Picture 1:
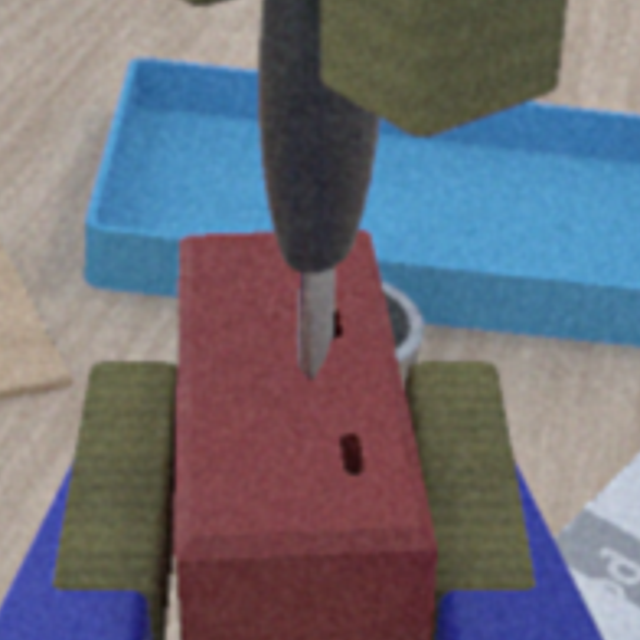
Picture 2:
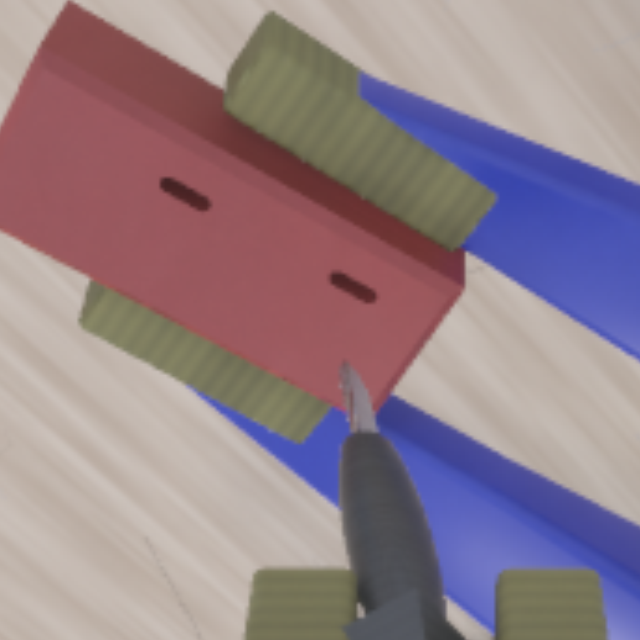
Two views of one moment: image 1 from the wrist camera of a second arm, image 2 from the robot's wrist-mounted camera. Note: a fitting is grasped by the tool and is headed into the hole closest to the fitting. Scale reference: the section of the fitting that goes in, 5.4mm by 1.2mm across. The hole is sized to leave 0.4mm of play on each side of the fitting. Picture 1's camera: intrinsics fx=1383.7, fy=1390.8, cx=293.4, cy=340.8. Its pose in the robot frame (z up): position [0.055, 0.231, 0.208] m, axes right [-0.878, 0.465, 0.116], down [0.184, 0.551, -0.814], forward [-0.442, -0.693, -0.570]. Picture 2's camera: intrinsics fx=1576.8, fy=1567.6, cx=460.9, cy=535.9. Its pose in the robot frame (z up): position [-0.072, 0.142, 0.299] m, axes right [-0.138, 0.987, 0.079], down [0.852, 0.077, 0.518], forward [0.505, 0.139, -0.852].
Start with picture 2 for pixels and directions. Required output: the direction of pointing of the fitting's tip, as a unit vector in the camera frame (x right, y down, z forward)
[-0.19, -0.69, 0.70]

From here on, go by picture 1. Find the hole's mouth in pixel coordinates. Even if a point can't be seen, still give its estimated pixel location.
(352, 454)

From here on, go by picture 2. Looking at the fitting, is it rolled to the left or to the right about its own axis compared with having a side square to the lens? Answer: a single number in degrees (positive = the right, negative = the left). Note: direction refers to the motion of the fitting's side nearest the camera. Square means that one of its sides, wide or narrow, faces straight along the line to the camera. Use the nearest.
-22

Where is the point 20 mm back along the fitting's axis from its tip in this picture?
(377, 488)

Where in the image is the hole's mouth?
(353, 287)

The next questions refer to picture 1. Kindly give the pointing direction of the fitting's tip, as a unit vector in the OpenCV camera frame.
[0.00, 0.67, 0.74]

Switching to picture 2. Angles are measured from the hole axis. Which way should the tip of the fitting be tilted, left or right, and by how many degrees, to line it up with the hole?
Right, 12 degrees

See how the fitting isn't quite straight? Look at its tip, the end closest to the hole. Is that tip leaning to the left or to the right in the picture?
Left

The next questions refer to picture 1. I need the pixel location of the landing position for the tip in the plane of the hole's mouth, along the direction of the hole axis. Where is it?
(315, 472)

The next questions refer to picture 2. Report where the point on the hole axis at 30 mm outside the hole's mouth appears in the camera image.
(337, 427)

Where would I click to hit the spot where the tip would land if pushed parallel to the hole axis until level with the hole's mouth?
(355, 320)

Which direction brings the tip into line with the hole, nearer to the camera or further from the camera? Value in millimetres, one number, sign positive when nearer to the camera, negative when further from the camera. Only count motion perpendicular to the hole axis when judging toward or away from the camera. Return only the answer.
+4

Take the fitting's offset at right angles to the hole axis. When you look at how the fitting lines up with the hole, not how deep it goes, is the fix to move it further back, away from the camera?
No

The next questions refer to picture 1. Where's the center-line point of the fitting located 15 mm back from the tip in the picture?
(318, 238)

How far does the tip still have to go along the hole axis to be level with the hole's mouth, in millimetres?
11 mm

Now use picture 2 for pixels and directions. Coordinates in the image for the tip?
(350, 370)

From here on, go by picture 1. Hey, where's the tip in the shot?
(316, 367)

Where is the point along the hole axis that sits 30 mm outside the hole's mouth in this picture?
(359, 155)

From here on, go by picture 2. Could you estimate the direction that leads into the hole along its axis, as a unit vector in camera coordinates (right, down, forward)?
[0.00, -0.60, 0.80]

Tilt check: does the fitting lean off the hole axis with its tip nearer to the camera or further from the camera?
nearer

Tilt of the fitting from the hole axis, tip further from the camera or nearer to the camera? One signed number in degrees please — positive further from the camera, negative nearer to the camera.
-6

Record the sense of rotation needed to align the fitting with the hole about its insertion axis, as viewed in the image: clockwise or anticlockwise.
anticlockwise

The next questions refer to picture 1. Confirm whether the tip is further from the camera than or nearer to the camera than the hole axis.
nearer

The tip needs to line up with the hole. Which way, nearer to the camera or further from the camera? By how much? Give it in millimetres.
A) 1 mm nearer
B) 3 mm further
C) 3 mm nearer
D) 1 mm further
B
